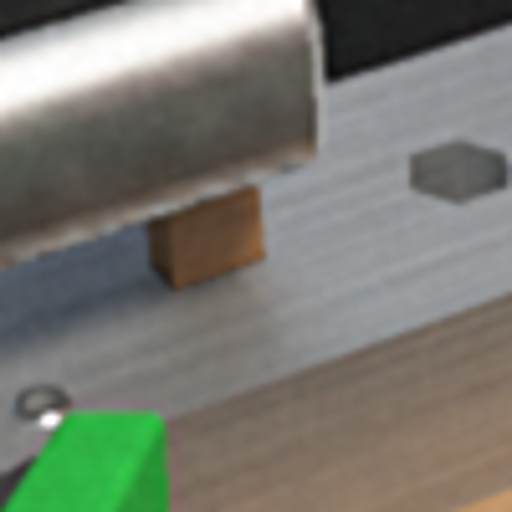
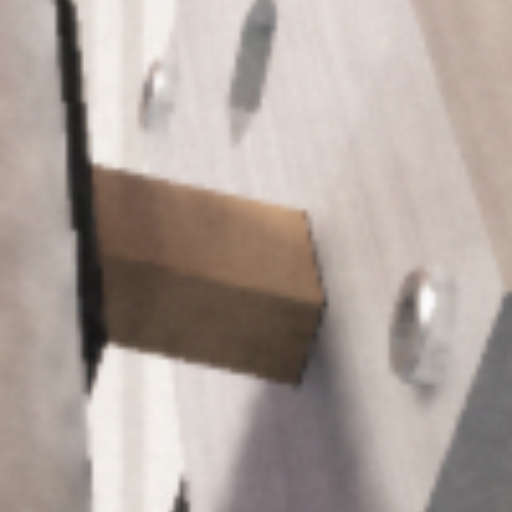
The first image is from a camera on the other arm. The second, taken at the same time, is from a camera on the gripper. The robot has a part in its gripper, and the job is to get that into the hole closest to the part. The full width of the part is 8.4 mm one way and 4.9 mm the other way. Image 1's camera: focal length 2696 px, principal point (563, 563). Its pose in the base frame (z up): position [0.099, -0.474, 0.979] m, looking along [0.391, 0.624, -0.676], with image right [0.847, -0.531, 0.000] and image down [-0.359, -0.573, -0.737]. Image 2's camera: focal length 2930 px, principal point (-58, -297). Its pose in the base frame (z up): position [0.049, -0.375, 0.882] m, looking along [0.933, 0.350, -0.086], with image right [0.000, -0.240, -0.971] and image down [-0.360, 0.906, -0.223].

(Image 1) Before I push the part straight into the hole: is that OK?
Yes. It's lined up and straight, so slide it straight in.
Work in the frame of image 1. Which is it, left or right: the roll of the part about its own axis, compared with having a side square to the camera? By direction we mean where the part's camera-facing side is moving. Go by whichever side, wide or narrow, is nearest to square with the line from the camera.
right
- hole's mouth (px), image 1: (207, 259)
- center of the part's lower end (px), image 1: (208, 258)
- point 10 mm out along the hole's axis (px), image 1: (196, 158)
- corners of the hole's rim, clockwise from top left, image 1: (145, 260), (240, 227), (269, 258), (173, 292)
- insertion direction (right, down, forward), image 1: [0.00, 0.74, 0.68]
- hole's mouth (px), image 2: (301, 299)
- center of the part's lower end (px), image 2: (298, 296)
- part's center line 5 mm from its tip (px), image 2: (198, 274)
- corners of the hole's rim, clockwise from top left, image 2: (305, 206), (327, 305), (296, 397), (276, 294)
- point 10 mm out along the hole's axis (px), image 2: (100, 256)
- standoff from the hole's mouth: 0.2 mm
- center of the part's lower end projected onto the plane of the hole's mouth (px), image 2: (302, 297)
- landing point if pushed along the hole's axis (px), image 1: (208, 260)
